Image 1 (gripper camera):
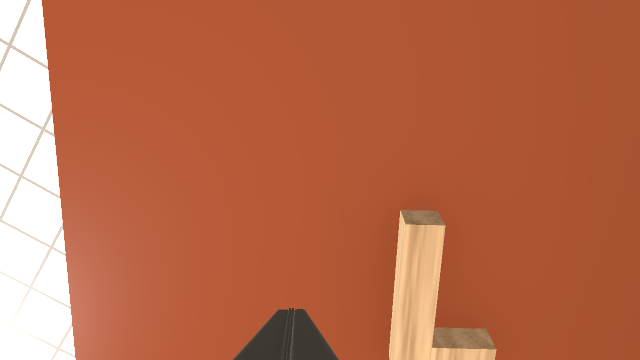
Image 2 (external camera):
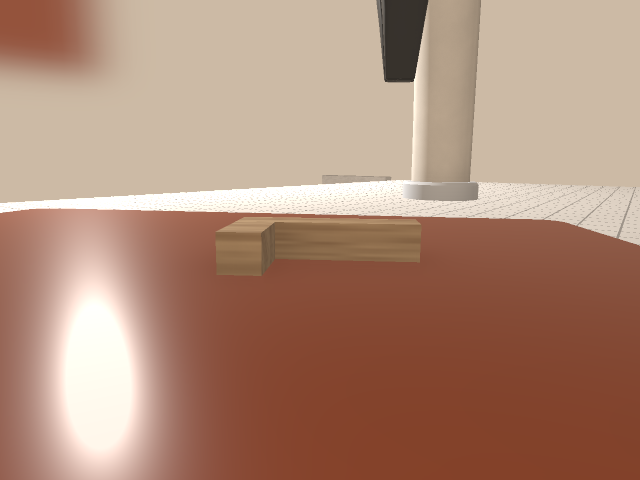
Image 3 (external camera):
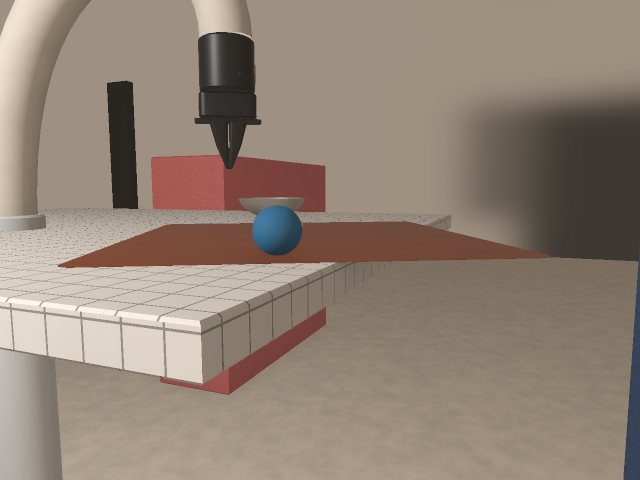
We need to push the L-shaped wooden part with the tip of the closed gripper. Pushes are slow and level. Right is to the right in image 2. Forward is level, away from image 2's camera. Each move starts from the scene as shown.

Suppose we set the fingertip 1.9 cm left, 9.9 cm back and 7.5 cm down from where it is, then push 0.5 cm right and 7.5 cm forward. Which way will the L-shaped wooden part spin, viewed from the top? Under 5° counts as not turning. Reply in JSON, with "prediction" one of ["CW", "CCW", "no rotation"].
{"prediction": "CCW"}

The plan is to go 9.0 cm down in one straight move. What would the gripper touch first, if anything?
The table

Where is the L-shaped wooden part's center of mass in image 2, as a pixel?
(307, 240)

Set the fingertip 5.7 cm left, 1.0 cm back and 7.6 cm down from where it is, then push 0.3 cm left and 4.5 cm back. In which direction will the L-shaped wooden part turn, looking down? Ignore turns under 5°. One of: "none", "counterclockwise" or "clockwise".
counterclockwise

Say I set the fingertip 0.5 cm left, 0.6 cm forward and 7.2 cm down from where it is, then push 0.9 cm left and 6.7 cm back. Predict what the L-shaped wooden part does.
It slides, and turns clockwise by about 25° (seen from above).

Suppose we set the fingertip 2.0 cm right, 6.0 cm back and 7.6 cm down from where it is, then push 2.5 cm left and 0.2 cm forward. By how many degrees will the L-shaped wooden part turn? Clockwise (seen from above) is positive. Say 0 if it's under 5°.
0
